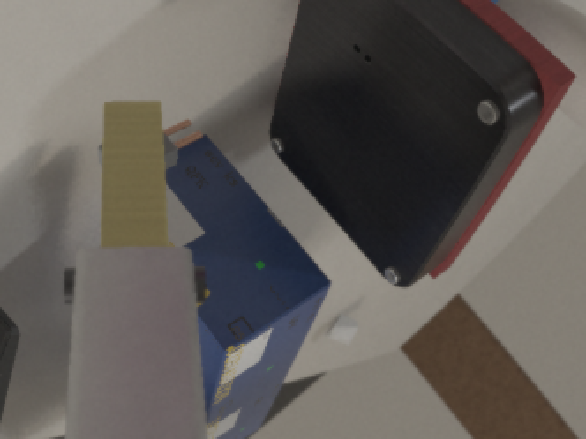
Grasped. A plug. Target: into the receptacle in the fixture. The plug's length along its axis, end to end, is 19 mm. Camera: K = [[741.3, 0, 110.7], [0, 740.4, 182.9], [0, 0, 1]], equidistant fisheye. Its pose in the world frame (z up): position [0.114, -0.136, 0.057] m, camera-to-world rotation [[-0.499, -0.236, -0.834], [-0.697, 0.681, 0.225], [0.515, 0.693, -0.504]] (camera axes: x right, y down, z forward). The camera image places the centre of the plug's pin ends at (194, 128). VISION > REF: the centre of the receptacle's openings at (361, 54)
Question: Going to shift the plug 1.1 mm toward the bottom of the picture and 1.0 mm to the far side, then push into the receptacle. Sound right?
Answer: Yes. It's already straight, so go ahead.
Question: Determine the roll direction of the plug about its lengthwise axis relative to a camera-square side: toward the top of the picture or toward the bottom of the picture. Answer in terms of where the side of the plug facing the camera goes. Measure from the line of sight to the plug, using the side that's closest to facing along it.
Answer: up
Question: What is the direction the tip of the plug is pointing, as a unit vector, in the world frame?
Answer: [-0.60, -0.80, -0.01]
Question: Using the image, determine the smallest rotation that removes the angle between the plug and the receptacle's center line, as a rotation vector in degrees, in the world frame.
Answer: [-1, 0, 1]
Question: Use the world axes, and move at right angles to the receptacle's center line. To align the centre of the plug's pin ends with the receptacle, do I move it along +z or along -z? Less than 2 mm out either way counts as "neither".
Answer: neither
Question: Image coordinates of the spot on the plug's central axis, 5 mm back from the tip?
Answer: (172, 138)
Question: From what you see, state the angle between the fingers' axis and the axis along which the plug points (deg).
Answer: 58
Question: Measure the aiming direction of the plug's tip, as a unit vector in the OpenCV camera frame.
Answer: [0.85, -0.42, 0.32]
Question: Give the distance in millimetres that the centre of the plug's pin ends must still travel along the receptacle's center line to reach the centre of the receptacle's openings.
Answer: 44.5 mm
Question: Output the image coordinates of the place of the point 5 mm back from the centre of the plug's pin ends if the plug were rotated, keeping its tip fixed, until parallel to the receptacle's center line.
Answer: (172, 138)
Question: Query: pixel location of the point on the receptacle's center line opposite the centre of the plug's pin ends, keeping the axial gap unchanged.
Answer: (194, 134)
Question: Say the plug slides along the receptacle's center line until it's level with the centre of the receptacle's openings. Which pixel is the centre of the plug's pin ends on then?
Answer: (362, 48)
